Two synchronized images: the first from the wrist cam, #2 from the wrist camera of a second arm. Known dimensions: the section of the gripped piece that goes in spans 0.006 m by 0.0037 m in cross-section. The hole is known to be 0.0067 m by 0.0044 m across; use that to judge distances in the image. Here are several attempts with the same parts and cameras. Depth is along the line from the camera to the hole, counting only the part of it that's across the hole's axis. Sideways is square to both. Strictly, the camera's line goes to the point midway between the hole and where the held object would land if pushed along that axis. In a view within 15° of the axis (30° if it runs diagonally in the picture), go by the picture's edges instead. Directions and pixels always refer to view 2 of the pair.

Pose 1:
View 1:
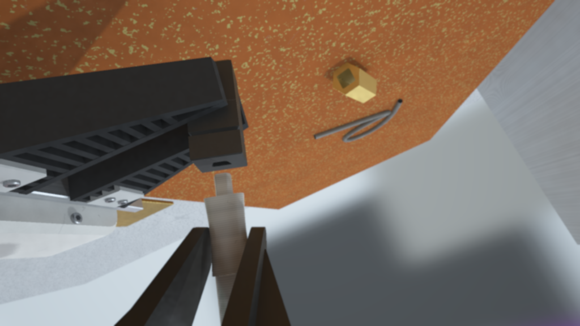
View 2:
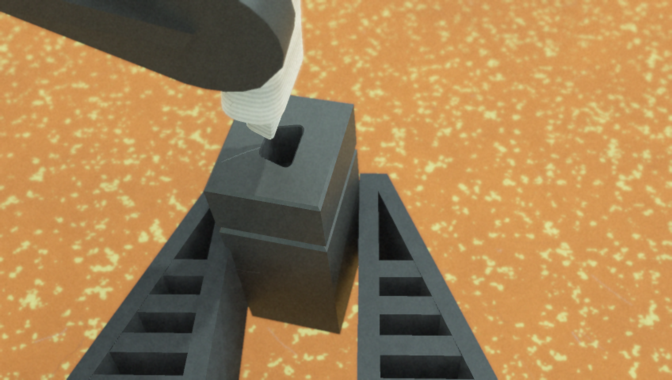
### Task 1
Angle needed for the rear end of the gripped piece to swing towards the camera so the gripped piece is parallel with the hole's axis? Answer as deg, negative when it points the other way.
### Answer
-3

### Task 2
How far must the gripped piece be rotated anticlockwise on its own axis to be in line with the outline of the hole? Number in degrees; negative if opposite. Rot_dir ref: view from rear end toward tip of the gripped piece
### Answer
-1

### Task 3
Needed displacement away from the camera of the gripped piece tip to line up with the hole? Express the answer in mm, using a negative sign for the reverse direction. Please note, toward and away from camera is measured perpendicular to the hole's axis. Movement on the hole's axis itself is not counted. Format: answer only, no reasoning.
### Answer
-0.7

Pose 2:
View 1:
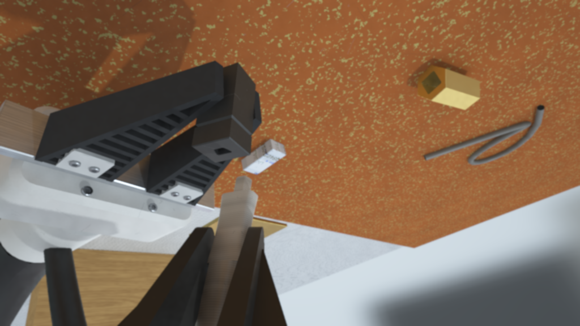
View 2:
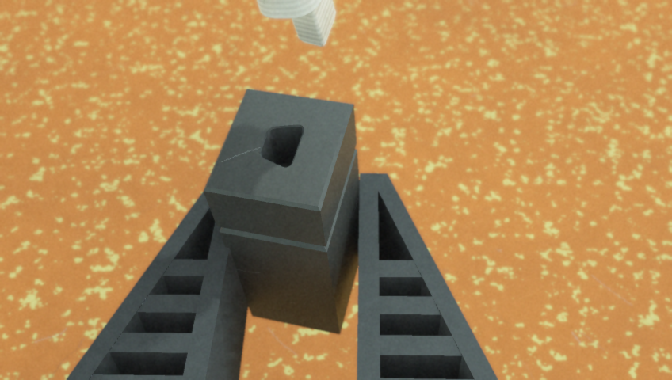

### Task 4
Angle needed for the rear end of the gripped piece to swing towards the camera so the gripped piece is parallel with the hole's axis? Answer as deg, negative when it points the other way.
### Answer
4

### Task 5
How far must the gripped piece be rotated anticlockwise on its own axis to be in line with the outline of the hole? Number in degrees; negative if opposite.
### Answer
0

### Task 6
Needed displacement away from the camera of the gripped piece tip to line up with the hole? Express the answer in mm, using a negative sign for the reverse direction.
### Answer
-6.6

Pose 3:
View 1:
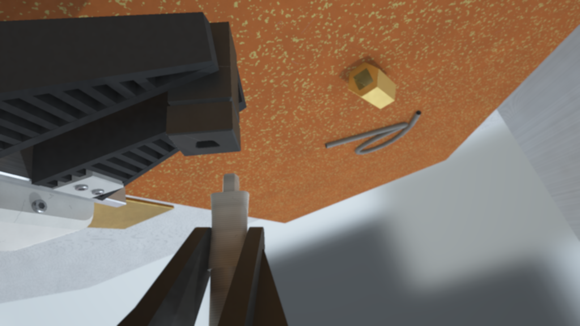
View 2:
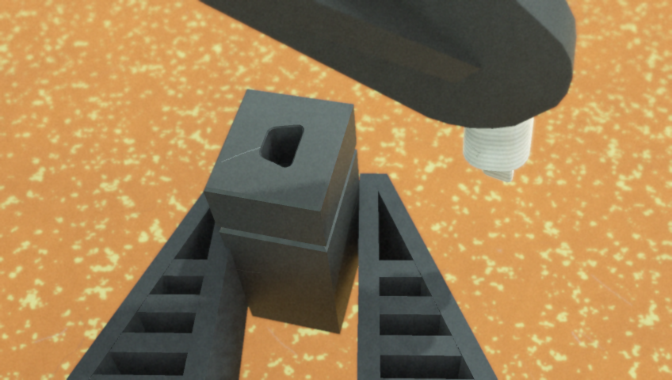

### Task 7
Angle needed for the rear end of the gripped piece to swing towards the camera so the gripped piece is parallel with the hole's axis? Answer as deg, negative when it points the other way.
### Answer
0

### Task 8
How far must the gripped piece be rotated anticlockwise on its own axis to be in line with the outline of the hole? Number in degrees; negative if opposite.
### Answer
0

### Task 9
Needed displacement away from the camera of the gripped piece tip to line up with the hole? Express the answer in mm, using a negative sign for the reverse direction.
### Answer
4.1

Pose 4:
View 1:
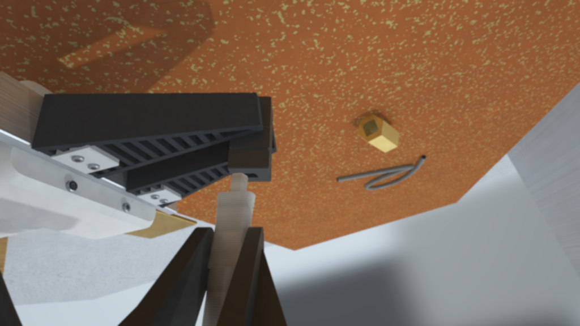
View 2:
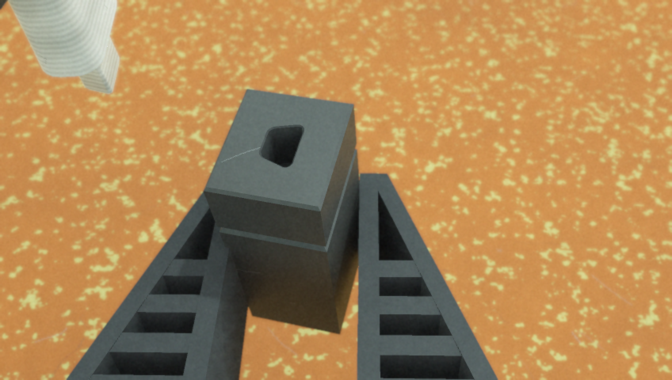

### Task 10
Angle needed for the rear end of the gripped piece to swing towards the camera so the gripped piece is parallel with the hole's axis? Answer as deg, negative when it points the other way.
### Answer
-2

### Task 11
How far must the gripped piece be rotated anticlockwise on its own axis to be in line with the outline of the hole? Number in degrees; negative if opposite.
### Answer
-14

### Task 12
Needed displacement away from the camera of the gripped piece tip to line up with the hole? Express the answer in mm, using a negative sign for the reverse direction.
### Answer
-11.4

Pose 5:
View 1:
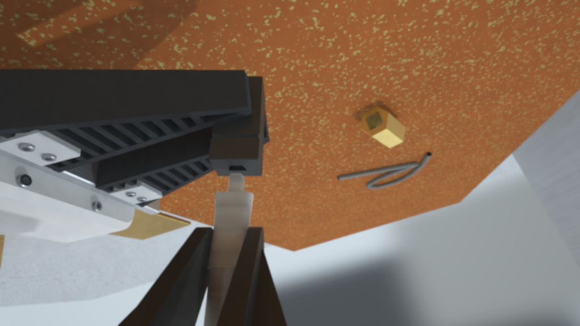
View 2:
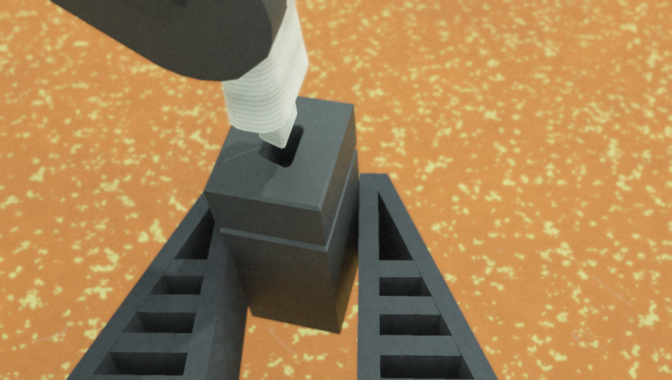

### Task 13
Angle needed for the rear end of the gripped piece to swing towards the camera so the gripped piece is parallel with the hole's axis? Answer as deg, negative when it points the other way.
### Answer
0

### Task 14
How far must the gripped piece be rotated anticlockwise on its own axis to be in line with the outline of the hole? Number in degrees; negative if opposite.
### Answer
0

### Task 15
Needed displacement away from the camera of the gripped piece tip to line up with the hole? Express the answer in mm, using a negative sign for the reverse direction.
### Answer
0.0
